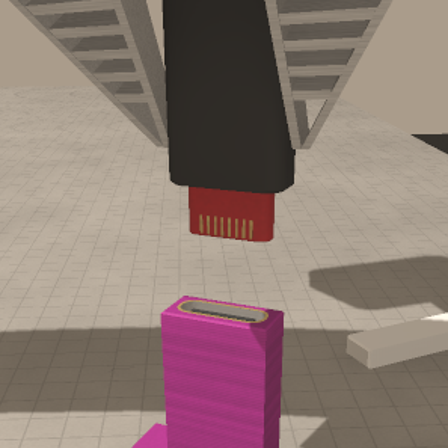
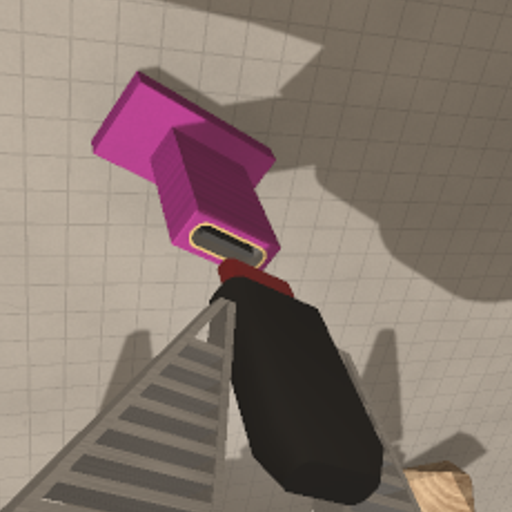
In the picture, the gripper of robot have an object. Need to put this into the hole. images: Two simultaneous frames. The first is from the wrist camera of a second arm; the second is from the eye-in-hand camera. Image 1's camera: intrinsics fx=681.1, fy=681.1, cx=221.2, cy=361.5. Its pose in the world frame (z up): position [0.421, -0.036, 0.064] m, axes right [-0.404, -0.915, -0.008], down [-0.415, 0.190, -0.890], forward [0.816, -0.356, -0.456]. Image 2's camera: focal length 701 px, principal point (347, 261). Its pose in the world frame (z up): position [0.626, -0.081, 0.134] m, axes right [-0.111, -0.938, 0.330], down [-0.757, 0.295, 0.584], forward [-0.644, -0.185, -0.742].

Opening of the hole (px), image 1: (222, 311)
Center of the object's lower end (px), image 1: (230, 235)
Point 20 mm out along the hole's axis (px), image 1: (221, 209)
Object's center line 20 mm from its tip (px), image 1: (230, 124)
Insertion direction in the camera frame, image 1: [0.01, 0.89, 0.46]
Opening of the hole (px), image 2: (228, 247)
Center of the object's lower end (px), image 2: (254, 278)
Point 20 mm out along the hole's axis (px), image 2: (249, 306)
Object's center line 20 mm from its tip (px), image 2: (280, 346)
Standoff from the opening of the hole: 14.4 mm
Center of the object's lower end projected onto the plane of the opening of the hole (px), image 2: (238, 237)
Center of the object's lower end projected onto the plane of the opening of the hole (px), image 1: (231, 305)
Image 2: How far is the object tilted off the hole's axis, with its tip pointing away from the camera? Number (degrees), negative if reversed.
0.0
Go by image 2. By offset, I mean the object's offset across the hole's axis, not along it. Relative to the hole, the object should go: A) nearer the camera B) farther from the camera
B
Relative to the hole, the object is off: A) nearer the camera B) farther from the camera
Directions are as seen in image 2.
A
